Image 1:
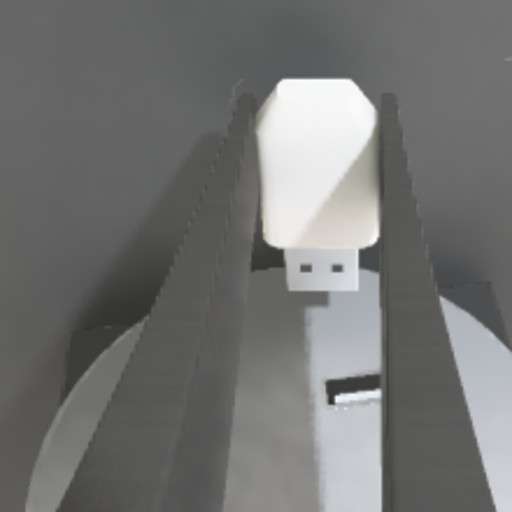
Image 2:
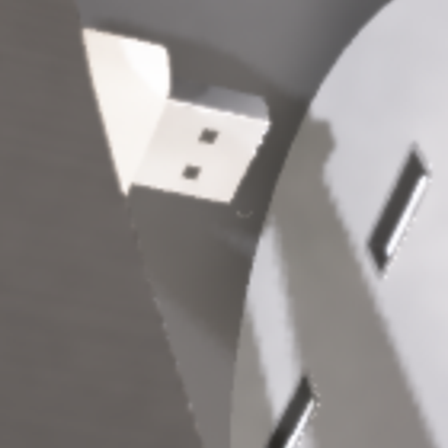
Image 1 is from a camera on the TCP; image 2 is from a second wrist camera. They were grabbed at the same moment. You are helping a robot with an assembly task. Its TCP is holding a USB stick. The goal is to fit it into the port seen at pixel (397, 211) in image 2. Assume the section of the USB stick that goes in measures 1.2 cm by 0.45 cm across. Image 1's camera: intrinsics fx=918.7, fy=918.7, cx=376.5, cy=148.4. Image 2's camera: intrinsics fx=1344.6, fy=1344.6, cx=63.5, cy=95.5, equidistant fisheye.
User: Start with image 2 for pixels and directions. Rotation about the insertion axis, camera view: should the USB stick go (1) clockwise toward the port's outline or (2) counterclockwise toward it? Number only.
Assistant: 2
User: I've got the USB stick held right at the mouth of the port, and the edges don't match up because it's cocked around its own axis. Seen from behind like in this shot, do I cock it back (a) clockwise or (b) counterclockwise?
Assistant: b
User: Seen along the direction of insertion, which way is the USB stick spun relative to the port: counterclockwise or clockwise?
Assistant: It's spun clockwise.
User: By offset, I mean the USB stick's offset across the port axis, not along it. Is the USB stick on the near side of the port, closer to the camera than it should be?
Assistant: No
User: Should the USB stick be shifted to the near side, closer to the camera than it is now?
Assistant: Yes
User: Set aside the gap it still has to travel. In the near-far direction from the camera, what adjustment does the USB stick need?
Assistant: Move it nearer the camera.
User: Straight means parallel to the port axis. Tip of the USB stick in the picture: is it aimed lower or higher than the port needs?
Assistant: lower
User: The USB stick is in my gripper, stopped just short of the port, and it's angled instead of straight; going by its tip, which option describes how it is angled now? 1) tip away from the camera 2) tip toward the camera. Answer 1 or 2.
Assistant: 2
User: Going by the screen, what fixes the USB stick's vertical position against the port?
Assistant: Bring it lower
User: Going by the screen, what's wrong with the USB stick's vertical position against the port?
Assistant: It's high
